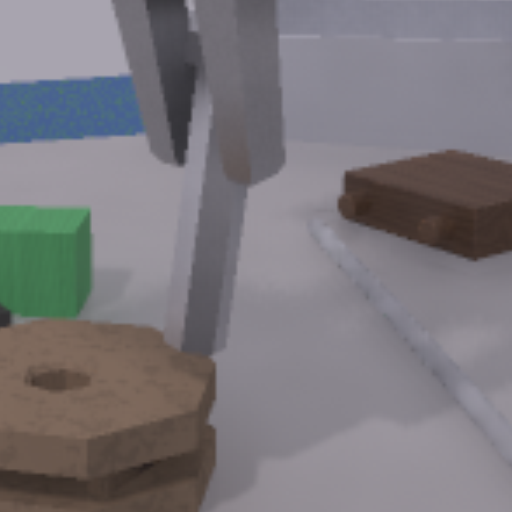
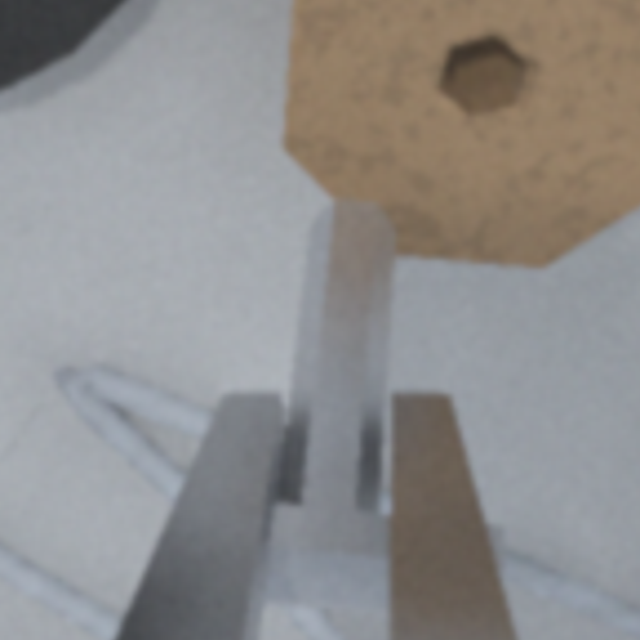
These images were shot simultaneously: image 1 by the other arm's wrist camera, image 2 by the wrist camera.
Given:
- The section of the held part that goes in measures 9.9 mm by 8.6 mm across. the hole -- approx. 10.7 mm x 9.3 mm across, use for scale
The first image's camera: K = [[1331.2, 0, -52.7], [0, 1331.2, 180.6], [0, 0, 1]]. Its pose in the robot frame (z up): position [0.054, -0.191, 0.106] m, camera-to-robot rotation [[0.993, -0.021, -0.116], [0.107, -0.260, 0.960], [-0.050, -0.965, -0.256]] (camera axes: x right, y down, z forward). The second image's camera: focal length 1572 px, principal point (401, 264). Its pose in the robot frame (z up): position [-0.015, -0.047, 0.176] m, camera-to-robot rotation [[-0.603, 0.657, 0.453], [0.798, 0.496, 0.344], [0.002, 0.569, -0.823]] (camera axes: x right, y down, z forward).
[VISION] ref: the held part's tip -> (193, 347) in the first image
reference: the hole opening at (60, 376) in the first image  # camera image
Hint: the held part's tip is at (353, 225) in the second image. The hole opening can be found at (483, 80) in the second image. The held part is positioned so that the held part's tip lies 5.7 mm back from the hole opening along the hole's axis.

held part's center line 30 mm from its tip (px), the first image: (218, 163)
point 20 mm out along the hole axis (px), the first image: (56, 259)
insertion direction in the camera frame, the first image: [0.05, 0.97, 0.26]
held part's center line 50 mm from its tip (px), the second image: (320, 584)
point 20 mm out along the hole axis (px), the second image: (492, 174)
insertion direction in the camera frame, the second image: [0.00, -0.57, 0.82]
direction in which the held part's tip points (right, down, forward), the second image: [0.04, -0.67, 0.74]
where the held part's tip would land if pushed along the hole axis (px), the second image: (355, 198)
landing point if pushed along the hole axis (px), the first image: (193, 381)
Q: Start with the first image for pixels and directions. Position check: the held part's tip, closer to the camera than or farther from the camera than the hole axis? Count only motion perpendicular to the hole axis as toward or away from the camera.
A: closer
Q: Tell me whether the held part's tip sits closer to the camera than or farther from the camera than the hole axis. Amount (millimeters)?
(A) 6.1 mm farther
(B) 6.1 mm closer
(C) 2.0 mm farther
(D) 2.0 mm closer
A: D
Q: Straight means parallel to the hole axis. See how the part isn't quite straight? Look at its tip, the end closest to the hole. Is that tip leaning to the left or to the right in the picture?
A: Left
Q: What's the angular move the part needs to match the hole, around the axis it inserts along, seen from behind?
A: 23 degrees counterclockwise
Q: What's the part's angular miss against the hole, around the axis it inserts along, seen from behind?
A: 23 degrees clockwise
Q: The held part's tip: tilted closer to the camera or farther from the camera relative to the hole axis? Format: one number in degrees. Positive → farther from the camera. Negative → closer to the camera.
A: -3
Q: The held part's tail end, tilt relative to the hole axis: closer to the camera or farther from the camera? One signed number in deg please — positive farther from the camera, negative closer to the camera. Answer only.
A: 3
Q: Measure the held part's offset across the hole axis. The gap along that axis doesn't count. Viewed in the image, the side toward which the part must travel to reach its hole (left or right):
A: Left
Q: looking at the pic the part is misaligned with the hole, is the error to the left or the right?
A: to the right
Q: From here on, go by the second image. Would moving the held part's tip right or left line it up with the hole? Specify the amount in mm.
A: right, 15.1 mm
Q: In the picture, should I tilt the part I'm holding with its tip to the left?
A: Yes
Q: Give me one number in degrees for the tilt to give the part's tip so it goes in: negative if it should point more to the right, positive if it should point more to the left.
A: +2°
